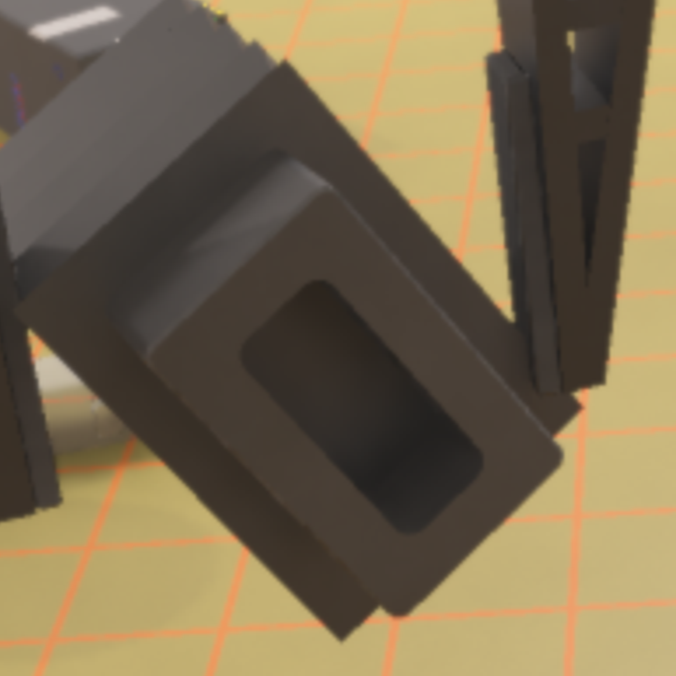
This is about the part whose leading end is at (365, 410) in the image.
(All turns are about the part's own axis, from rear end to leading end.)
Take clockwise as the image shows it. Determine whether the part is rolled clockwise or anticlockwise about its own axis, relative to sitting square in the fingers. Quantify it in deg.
30.2° anticlockwise

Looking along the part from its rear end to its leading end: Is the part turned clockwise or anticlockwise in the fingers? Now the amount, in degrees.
30.2° clockwise
